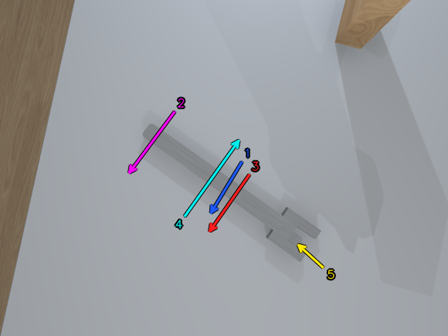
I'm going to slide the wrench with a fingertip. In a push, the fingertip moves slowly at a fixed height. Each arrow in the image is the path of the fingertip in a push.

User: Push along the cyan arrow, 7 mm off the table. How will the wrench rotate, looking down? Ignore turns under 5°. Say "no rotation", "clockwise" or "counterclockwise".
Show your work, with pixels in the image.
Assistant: The push goes from [185, 215] to [238, 141].
In the image, it goes mostly up.
The center of mass is at [234, 191].
The push's line passes left of the center of mass.
Pushing up, left of the center of mass, turns it clockwise.
Answer: clockwise
